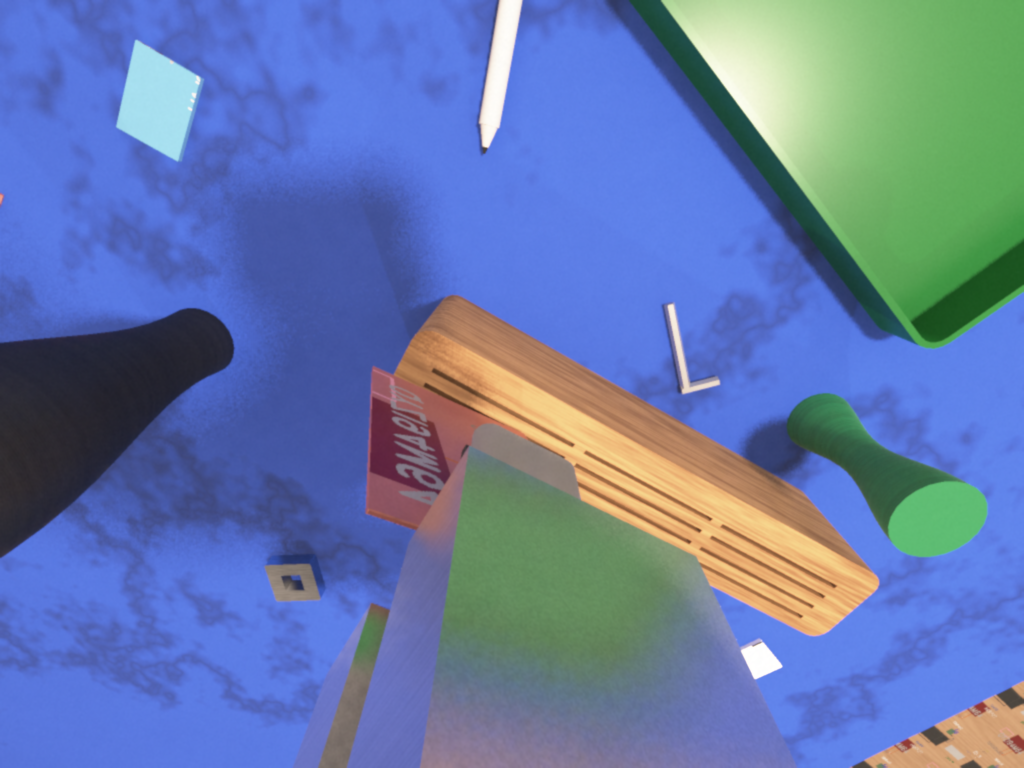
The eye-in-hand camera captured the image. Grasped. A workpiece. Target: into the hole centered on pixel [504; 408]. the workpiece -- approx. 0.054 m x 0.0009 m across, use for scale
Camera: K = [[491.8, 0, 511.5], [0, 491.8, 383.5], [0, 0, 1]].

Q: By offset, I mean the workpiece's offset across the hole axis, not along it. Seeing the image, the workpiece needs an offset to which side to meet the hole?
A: The right
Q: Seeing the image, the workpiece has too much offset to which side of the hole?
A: The left
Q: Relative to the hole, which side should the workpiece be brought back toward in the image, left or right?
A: Right
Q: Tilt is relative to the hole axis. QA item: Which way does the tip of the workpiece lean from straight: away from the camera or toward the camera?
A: The tip leans 10° away from the camera.
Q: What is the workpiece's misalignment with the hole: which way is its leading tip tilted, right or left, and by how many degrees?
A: Left, 15 degrees
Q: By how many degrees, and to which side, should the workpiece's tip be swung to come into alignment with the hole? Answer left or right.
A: 15 degrees, right
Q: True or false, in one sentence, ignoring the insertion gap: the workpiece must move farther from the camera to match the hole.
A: True, it must move farther from the camera.
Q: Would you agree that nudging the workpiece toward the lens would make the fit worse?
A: Yes
